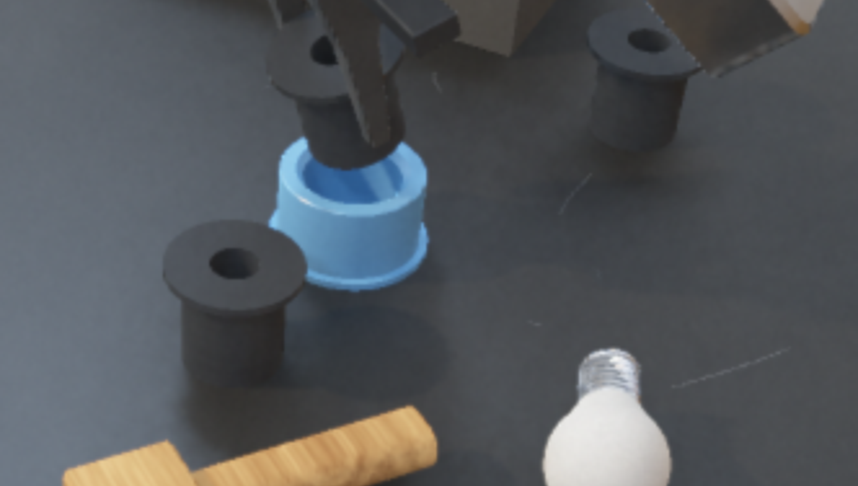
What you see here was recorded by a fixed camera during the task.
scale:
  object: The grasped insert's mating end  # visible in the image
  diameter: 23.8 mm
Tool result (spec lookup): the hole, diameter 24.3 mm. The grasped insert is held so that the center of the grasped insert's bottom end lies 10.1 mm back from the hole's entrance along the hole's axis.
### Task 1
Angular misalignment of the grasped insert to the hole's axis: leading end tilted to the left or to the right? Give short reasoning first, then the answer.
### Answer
Leading end at (356, 134)
20 mm back along its center line: (339, 69)
If it were straight, that would be at (362, 61)
The difference has a component of 21.8 px to the left
At about 4.36 px/mm, that's 21.8 / 4.36 = 5.0 mm
Its rear end leans asin(5.0 / 20) = 14° that way, so its leading end points to the right
Answer: Right
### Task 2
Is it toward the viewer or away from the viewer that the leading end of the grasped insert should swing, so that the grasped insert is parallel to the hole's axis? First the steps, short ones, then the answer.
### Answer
If it were straight, the grasped insert would be seen about 56° from end-on
It's seen about 48° from end-on
Its rear end leans 56 - 48 = 8° toward the viewer, so its leading end points away from the viewer
Answer: Toward
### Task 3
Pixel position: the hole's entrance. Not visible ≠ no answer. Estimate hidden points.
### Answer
(353, 170)
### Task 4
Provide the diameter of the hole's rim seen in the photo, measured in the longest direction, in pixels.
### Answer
100
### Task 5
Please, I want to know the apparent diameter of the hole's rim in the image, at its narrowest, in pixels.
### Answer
58
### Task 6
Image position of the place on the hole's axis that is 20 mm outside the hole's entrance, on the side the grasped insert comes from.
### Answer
(359, 99)
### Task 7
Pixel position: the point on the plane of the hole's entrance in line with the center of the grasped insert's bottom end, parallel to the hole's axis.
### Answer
(353, 169)
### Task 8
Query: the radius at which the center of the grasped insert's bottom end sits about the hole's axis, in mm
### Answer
0.2
